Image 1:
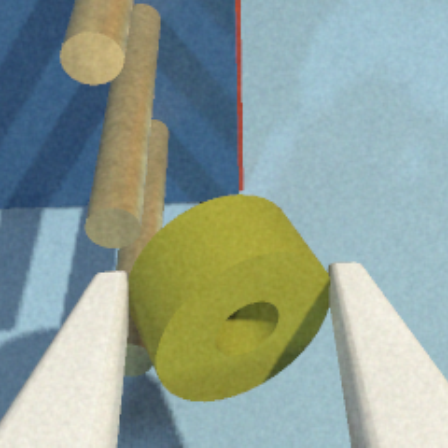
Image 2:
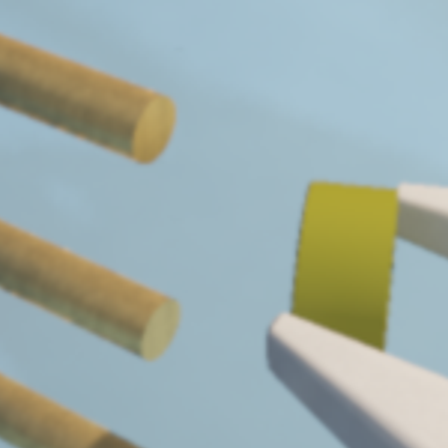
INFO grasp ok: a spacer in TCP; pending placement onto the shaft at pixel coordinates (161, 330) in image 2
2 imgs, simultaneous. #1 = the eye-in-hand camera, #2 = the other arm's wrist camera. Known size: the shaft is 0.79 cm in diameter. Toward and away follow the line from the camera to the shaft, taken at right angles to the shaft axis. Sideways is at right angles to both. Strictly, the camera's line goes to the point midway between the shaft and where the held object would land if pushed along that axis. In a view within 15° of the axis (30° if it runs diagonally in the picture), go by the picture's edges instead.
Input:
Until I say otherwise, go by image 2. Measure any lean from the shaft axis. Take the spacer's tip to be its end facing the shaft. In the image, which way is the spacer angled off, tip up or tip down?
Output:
Tip down
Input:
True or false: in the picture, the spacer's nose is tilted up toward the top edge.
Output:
False
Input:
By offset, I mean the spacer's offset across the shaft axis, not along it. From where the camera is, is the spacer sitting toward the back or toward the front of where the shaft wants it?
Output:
back
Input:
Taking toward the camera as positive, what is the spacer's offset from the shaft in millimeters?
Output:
-7 mm
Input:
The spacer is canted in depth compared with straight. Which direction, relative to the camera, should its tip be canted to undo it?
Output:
Away from the camera
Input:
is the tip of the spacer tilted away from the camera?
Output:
no
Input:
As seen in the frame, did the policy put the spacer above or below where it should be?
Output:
Above
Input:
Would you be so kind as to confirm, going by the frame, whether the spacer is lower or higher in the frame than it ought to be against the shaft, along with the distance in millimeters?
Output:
Higher, 13 mm
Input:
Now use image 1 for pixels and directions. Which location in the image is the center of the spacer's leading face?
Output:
x=211, y=265
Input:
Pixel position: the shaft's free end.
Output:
x=112, y=228
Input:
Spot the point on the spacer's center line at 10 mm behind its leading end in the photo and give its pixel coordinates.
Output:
x=244, y=323
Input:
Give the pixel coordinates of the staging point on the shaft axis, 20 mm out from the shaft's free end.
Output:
x=96, y=349
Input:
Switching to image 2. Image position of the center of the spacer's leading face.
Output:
x=301, y=274
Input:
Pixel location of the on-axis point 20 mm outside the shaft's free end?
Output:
x=304, y=398
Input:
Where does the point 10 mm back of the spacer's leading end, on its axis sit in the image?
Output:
x=383, y=283
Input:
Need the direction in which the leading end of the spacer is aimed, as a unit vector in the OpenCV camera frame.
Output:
[-0.99, -0.09, 0.13]
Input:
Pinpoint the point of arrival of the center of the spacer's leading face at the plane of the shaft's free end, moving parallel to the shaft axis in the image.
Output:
x=227, y=242
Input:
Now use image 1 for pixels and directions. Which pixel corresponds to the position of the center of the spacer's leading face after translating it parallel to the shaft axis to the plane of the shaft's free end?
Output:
x=211, y=205
